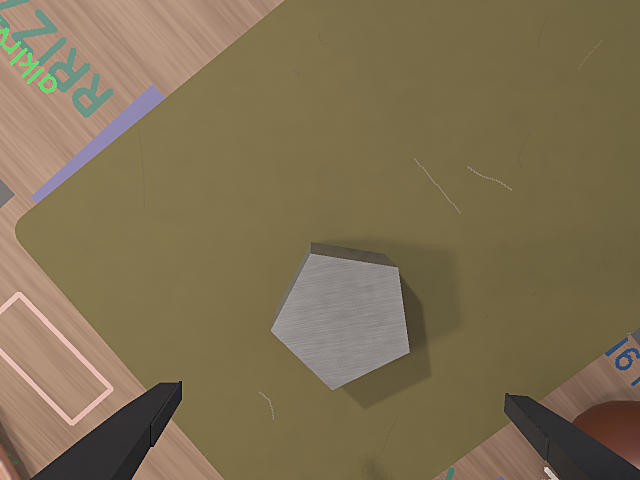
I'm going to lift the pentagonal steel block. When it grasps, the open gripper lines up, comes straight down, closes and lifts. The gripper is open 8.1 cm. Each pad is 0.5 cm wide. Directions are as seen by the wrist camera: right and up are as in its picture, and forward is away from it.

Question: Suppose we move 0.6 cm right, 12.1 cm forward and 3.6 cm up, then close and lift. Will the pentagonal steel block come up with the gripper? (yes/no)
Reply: no
